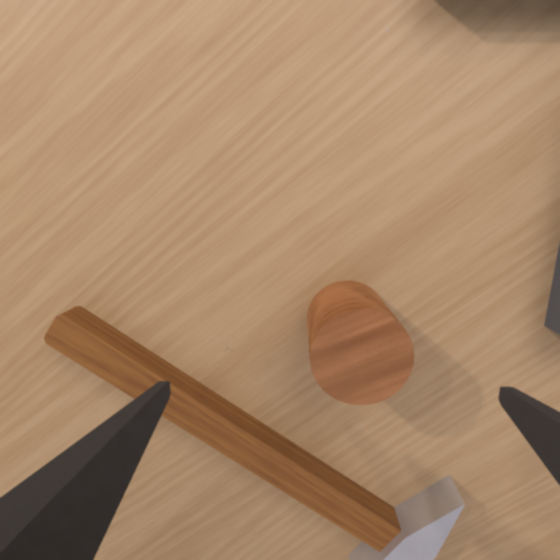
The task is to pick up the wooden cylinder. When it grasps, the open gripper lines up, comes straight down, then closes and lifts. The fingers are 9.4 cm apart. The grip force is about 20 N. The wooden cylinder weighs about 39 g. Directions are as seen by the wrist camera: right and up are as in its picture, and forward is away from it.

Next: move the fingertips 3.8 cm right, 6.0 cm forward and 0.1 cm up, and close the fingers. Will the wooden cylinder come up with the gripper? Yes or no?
Yes
